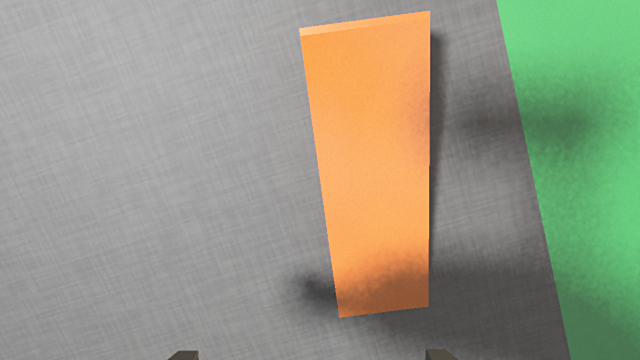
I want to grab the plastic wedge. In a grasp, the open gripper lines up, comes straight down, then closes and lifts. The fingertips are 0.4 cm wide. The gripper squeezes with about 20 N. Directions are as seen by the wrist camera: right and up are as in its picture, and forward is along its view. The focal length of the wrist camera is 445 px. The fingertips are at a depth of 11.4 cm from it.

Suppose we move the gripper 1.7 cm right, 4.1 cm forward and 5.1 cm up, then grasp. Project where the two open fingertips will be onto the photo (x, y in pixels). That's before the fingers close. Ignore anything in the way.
(279, 161) and (446, 161)

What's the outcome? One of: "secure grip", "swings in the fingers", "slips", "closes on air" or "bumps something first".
secure grip

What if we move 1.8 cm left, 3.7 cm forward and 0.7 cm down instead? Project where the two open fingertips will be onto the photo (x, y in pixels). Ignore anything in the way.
(175, 332) and (346, 331)

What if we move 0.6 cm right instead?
(220, 356) and (447, 355)
